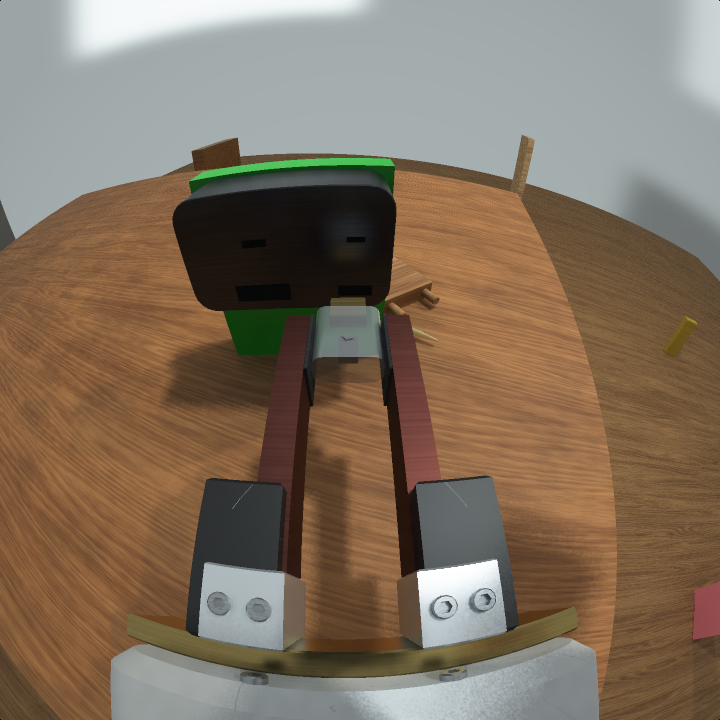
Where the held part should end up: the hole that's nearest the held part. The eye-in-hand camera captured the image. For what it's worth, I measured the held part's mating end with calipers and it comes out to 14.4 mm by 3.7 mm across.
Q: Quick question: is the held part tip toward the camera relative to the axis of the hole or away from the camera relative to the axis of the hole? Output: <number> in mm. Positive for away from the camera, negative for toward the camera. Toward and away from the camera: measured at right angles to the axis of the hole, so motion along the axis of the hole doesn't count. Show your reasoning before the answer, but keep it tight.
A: Tip at (348, 301), hole at (355, 290)
Gap along the axis ≈ 18.2 mm
Pushed straight in, it lands at (348, 278)
Its miss has a component of 12.5 px toward the camera
Scale that way ≈ 1.75 px/mm
Offset = 12.5 / 1.75 = 7.1 mm
So: -7.1
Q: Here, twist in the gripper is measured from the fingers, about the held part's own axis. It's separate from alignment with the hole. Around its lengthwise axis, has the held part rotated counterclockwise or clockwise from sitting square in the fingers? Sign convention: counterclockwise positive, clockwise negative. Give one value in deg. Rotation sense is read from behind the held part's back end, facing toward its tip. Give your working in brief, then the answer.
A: Across its tip, its midline runs from (331, 301) to (364, 301)
Square in the fingers, that would run from (331, 301) to (364, 301)
So it's rolled about 0°
So: 0
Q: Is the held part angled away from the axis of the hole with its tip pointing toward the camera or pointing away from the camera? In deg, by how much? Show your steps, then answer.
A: Tip at (348, 301)
30 mm back along its center line: (348, 351)
If it were straight, that would be at (348, 351)
The difference has a component of 0.0 px toward the camera
At about 1.99 px/mm, that's 0.0 / 1.99 = 0.0 mm
Its back end leans asin(0.0 / 30) = 0° that way
So: 0°
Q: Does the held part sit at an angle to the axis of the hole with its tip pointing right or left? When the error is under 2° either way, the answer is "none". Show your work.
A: Tip at (348, 301)
30 mm back along its center line: (348, 351)
If it were straight, that would be at (348, 351)
The difference has a component of 0.0 px right
At about 2.84 px/mm, that's 0.0 / 2.84 = 0.0 mm
Its back end leans asin(0.0 / 30) = 0° that way
So: none
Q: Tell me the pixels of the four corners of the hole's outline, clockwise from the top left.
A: (338, 285), (372, 285), (372, 295), (338, 295)
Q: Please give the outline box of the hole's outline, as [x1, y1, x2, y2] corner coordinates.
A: [338, 285, 372, 295]
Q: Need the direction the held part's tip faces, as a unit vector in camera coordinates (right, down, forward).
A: [-0.03, -0.73, 0.68]
